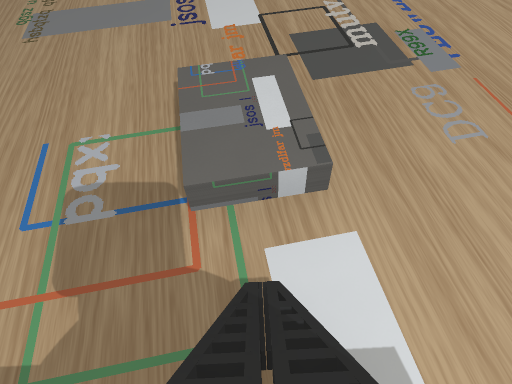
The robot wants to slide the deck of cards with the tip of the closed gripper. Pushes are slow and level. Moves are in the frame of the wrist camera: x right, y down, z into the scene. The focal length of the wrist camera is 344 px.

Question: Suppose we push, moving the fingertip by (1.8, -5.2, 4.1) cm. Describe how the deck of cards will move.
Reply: It slides, and turns counterclockwise by about 15° (seen from above).
